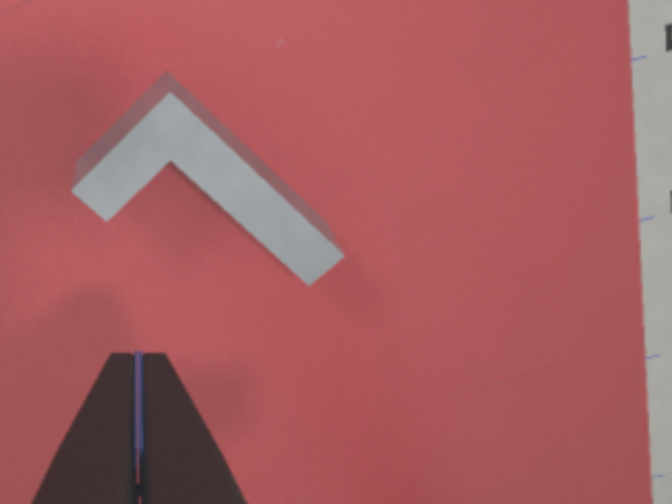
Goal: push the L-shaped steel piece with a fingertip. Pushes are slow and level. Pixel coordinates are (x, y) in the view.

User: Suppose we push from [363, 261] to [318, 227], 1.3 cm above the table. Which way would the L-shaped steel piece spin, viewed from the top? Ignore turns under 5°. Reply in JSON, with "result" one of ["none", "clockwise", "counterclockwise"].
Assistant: {"result": "none"}
